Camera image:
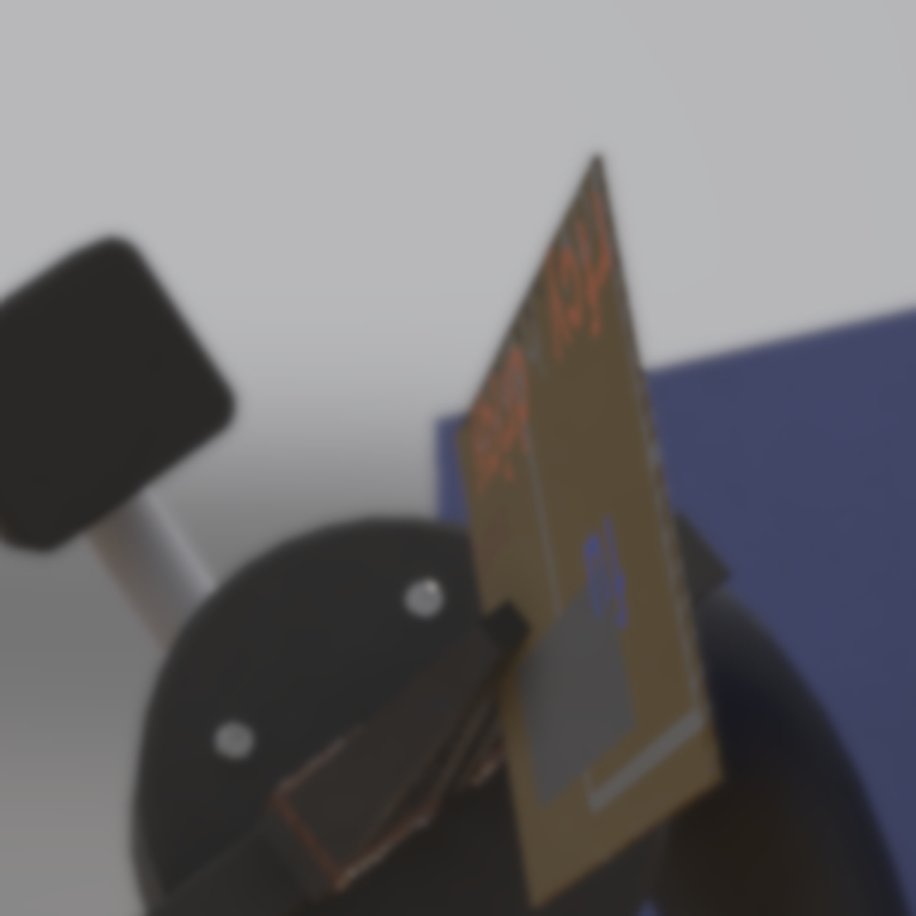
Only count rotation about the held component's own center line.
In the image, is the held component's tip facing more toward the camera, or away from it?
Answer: Toward
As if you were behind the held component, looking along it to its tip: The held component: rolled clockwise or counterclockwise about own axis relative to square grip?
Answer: Counterclockwise
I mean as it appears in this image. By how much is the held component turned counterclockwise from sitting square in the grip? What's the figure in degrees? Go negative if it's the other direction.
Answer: -29
